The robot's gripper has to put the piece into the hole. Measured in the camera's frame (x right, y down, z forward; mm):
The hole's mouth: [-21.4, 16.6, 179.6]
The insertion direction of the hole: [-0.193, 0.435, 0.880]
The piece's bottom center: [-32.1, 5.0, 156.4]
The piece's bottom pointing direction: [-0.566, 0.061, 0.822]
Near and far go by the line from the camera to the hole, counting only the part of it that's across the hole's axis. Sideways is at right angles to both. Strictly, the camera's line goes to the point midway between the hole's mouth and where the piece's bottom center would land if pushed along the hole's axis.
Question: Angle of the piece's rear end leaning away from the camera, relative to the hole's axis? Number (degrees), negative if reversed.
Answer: -18
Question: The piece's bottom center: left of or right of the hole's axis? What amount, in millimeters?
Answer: Left, 15 mm
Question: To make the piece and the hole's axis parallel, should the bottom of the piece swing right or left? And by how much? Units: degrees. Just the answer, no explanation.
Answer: Right, 25°
